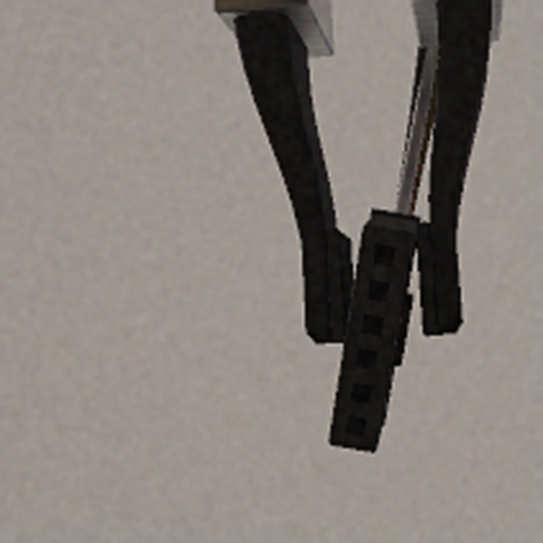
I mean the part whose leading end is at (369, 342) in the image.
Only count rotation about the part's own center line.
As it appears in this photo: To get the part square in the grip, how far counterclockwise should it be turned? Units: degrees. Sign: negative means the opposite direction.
+15
